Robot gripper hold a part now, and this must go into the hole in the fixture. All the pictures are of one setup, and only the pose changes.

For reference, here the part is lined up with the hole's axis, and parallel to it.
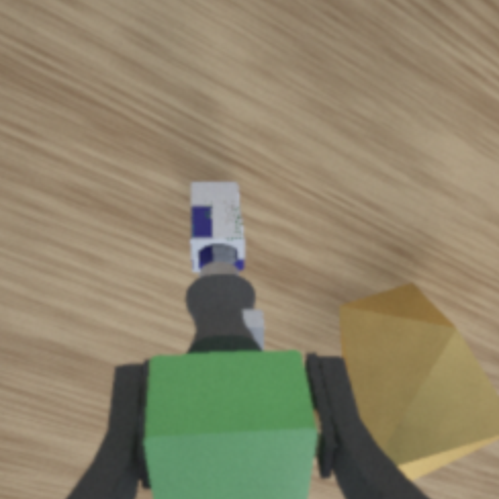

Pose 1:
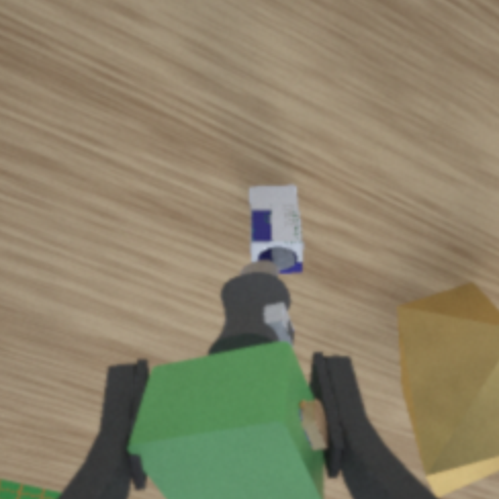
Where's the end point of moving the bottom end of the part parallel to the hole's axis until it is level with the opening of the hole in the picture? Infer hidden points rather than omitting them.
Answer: [259, 251]

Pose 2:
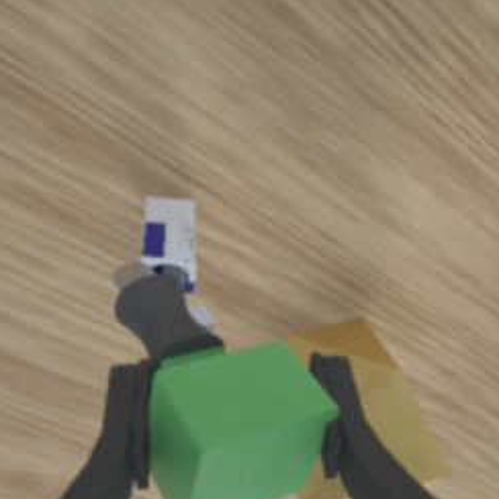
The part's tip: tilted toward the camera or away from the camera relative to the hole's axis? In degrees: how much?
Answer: Toward, 1.2°
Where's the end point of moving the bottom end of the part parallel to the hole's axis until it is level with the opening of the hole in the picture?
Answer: [132, 261]

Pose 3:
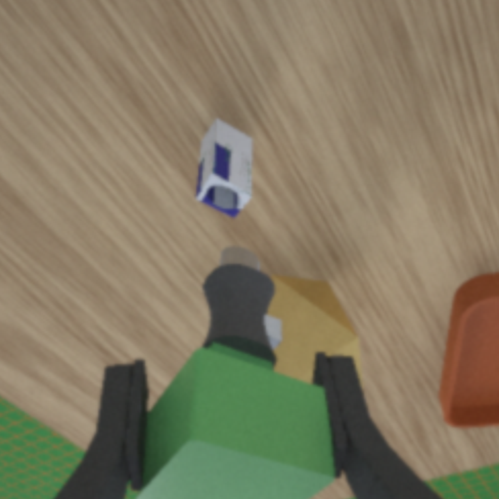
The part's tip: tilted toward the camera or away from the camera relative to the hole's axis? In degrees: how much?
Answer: 0.0°
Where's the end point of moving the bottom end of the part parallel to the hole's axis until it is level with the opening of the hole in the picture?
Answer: [242, 171]

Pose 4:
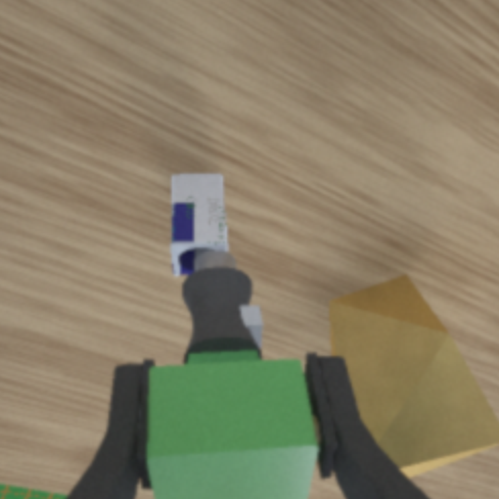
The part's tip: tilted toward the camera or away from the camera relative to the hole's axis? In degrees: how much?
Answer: Toward, 1.3°
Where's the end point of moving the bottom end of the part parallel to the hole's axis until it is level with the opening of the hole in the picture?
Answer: [215, 259]
